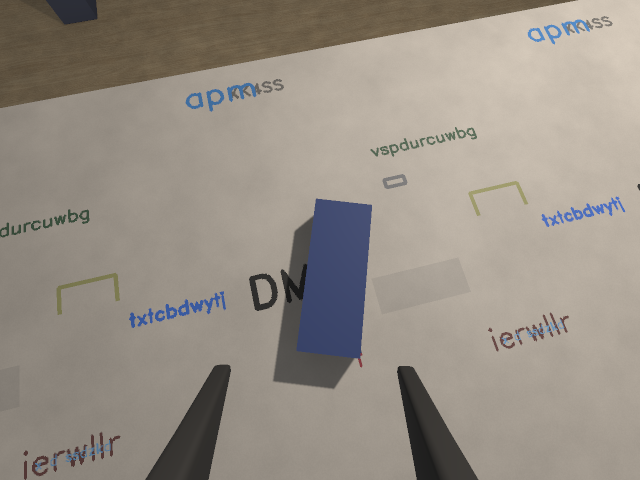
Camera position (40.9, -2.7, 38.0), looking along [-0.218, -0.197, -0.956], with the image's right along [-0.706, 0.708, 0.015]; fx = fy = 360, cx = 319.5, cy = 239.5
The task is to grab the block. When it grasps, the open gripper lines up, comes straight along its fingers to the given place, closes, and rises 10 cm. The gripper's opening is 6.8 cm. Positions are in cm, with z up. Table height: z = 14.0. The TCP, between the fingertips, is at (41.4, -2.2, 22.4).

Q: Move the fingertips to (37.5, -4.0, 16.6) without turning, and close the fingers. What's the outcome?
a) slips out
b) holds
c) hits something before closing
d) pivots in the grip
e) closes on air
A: b

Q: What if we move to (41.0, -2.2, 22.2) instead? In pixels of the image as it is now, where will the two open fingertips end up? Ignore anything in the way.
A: (238, 362) and (401, 363)
